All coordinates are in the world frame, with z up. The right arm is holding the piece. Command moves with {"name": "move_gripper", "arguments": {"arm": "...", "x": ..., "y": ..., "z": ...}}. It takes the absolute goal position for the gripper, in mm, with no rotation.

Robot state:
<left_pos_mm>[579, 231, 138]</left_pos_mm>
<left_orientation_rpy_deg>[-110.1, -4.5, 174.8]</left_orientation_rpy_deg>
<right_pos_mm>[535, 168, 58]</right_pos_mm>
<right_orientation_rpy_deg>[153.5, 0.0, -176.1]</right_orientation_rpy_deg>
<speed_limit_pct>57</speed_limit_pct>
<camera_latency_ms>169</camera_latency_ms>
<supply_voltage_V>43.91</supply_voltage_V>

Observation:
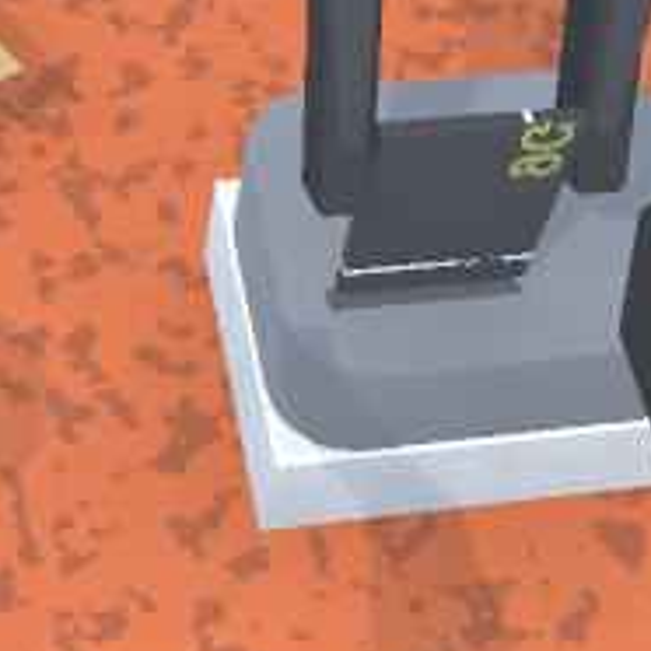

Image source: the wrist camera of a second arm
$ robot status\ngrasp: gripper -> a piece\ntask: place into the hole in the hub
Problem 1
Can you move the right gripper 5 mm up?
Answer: {"name": "move_gripper", "arguments": {"arm": "right", "x": 535, "y": 168, "z": 63}}
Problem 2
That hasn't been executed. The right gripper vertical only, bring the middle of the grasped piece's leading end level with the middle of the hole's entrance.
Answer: {"name": "move_gripper", "arguments": {"arm": "right", "x": 535, "y": 168, "z": 56}}
